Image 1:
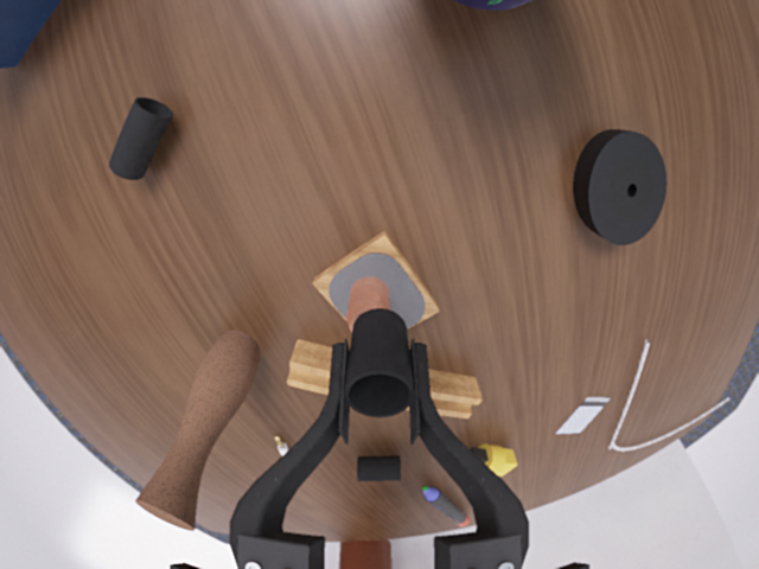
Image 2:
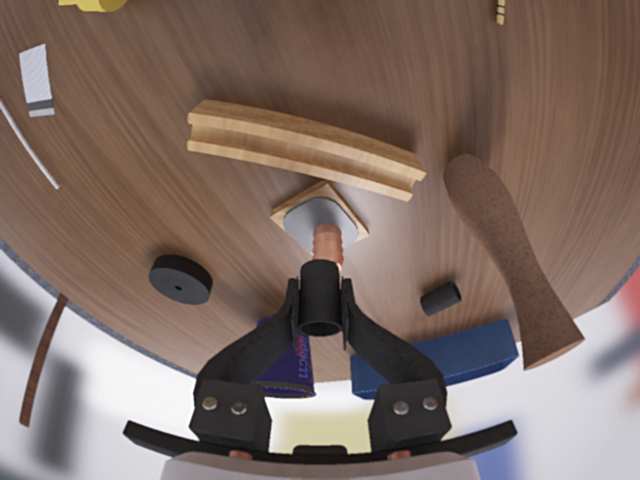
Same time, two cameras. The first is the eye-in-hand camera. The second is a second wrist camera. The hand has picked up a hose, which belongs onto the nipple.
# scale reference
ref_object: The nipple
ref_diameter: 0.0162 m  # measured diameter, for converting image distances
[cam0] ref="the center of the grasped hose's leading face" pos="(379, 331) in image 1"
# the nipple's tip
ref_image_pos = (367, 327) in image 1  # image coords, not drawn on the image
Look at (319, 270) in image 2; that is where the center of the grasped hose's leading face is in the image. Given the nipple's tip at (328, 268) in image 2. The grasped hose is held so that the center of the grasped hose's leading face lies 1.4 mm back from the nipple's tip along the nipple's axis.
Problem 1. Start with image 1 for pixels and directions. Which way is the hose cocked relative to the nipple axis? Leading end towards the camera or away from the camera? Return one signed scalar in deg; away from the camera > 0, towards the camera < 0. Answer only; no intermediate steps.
1.7
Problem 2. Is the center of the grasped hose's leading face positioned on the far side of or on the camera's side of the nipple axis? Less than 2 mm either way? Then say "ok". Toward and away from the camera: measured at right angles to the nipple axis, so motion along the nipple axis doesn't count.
ok
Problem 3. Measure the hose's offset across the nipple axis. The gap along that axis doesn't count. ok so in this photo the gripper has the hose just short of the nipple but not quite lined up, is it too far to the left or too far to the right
too far to the right
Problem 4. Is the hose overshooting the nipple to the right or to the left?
right
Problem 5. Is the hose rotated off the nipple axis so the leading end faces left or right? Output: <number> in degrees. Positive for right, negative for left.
0.2
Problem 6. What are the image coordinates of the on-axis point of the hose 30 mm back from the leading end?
(379, 394)
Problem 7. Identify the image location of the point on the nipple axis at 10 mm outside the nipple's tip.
(367, 345)
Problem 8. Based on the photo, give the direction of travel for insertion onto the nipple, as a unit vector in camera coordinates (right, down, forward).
[0.00, -0.48, 0.88]
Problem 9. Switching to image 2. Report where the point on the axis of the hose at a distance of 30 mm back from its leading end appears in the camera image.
(320, 327)
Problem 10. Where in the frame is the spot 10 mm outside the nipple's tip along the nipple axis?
(328, 285)
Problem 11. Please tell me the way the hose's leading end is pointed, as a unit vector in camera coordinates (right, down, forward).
[0.00, -0.75, 0.66]
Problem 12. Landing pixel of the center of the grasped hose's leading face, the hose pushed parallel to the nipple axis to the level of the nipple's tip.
(319, 267)
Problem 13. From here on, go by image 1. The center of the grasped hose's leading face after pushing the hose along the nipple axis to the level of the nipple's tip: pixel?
(379, 328)
